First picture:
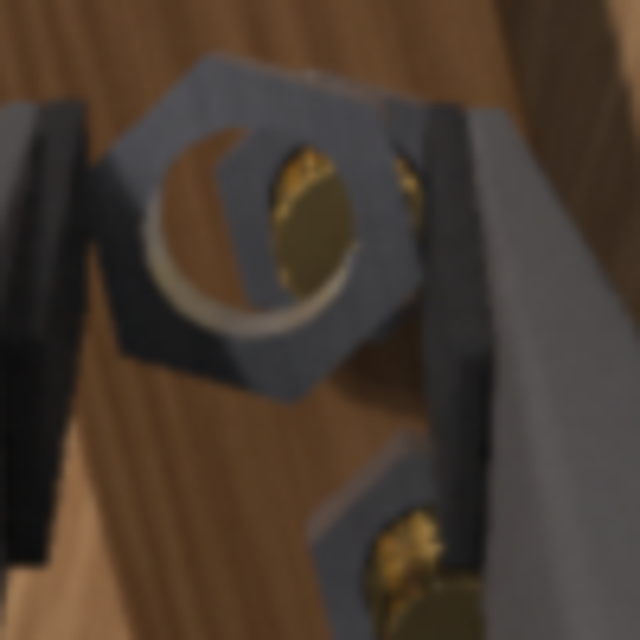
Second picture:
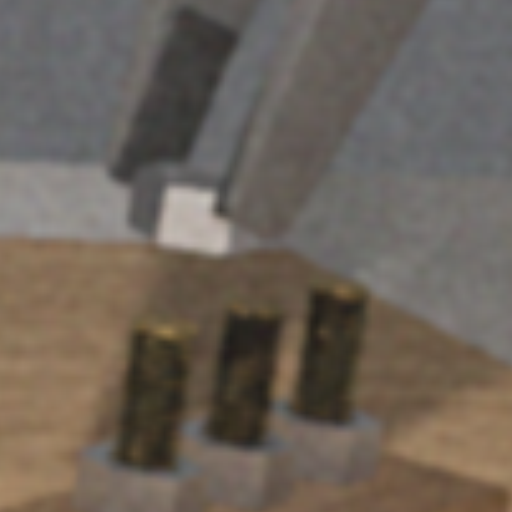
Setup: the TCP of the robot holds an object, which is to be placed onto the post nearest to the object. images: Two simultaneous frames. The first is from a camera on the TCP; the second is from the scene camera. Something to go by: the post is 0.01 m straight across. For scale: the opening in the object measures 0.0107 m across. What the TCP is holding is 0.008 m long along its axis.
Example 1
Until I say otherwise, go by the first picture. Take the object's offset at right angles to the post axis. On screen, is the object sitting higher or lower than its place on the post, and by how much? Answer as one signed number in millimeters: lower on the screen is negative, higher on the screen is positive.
+3 mm
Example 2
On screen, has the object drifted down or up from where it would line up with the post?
Up
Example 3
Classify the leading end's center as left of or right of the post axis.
Left
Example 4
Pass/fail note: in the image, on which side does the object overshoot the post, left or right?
Left
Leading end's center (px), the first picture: [258, 214]
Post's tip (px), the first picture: [354, 243]
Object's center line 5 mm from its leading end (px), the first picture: [254, 224]
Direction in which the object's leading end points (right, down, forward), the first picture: [-0.04, -0.05, 1.00]
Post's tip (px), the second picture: [164, 322]
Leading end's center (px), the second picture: [191, 237]
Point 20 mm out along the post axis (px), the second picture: [185, 186]
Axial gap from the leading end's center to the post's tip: 14 mm
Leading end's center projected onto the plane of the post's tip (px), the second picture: [176, 334]
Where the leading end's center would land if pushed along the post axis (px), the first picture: [261, 190]
